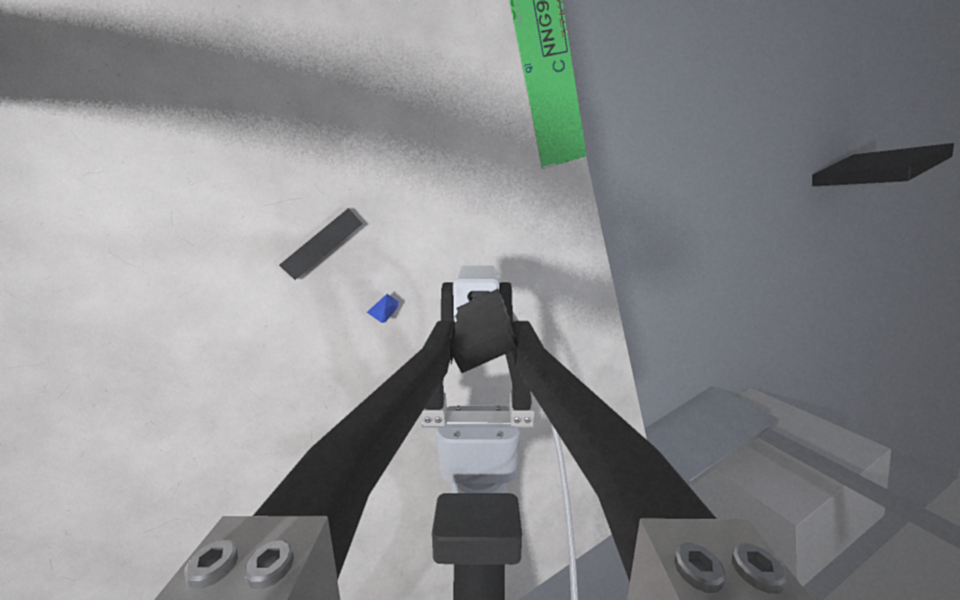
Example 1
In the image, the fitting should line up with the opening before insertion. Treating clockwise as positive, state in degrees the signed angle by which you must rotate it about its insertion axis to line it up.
+25.3°

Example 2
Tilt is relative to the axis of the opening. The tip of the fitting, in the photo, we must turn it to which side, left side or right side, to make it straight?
right

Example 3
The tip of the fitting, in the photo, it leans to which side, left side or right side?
left

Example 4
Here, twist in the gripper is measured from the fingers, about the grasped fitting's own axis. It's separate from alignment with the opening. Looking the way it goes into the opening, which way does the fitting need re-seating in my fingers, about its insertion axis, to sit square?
Clockwise

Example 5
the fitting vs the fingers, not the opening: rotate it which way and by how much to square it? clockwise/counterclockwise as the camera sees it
clockwise, 25.3°
